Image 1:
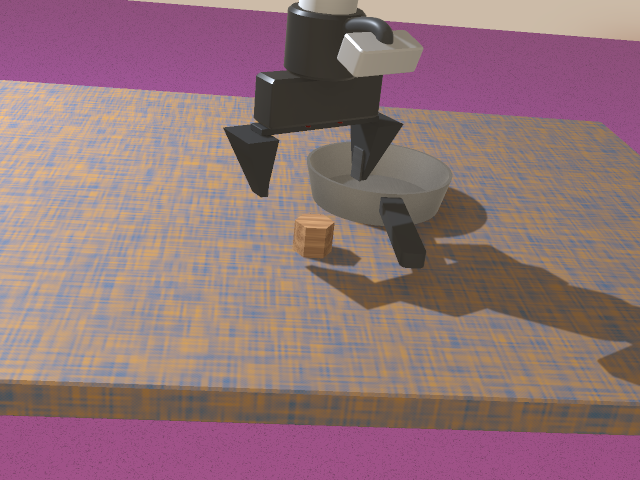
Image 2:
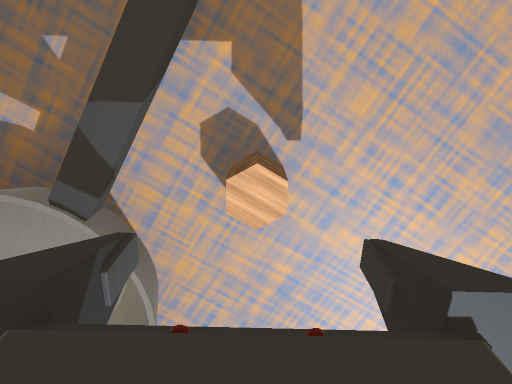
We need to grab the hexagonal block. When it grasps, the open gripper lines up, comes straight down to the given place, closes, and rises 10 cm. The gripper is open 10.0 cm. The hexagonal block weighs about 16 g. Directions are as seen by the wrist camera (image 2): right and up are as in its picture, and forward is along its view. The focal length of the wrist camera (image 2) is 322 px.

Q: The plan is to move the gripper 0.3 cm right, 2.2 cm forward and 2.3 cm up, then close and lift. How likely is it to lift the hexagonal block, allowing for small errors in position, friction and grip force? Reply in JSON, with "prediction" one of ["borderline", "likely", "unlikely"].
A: {"prediction": "borderline"}

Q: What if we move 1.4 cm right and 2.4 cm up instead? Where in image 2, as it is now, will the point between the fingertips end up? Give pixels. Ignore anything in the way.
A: [282, 196]
